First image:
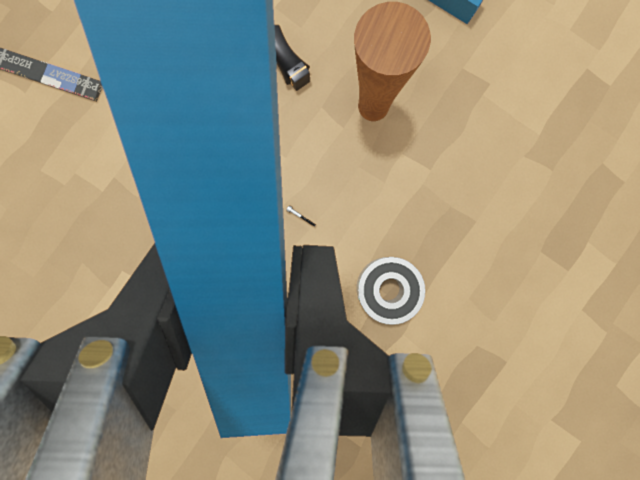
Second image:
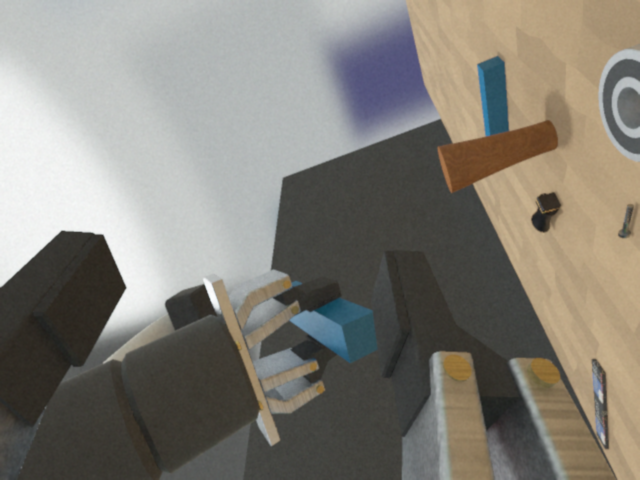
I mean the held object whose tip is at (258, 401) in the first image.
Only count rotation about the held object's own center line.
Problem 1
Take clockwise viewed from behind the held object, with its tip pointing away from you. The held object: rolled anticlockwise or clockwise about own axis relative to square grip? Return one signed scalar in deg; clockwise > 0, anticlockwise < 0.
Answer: -4
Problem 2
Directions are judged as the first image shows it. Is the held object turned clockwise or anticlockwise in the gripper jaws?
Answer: anticlockwise
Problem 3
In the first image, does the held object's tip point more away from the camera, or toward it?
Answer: away
